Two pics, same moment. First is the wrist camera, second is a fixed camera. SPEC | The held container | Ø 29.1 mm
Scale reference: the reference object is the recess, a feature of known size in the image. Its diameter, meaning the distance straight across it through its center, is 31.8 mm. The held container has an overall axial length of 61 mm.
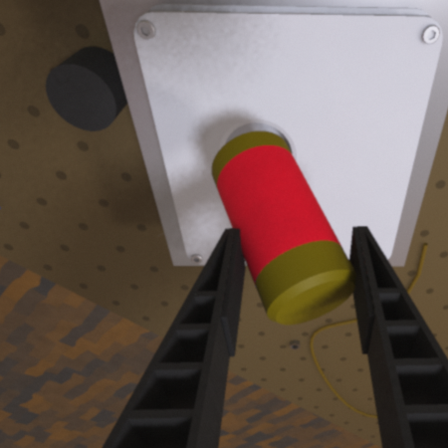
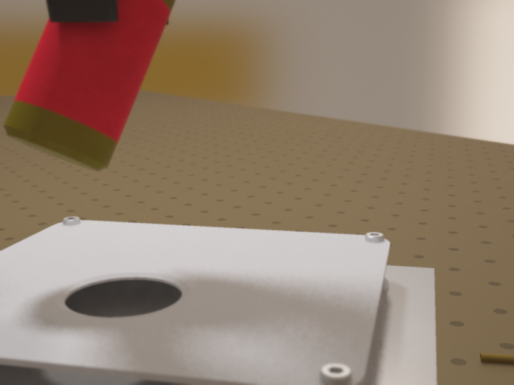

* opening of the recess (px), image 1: x=258, y=156
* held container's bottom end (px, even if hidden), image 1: x=249, y=160
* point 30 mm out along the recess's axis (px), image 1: x=253, y=192
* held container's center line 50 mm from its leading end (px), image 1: x=302, y=274
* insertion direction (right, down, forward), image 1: [-0.01, -0.69, 0.72]
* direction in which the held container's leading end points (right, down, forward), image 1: [-0.38, -0.82, 0.44]
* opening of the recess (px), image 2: x=124, y=292
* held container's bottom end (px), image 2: x=53, y=154
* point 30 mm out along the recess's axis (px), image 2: x=118, y=185
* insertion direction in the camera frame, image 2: [0.01, 0.98, 0.21]
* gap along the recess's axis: 38.0 mm
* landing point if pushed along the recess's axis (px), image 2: x=62, y=287
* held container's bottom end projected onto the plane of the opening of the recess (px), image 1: x=256, y=117

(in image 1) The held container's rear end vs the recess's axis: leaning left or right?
right

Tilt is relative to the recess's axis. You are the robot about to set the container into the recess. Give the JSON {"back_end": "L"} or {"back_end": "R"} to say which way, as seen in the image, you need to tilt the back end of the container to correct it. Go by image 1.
{"back_end": "L"}

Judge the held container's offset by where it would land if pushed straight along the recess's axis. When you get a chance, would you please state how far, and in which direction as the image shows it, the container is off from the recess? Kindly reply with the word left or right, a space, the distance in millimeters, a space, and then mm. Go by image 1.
left 3.3 mm

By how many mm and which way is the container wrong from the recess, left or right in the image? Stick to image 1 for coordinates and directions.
3.3 mm left

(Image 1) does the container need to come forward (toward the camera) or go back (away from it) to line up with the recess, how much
back, 18.2 mm

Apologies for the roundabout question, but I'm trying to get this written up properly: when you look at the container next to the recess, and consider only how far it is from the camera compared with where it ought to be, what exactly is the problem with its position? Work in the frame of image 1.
It's too close to the camera

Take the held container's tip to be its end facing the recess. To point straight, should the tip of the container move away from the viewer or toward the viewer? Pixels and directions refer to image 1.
away

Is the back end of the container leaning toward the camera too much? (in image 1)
No

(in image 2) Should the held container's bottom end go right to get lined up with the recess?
yes

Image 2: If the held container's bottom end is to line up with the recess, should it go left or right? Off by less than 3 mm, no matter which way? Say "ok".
right
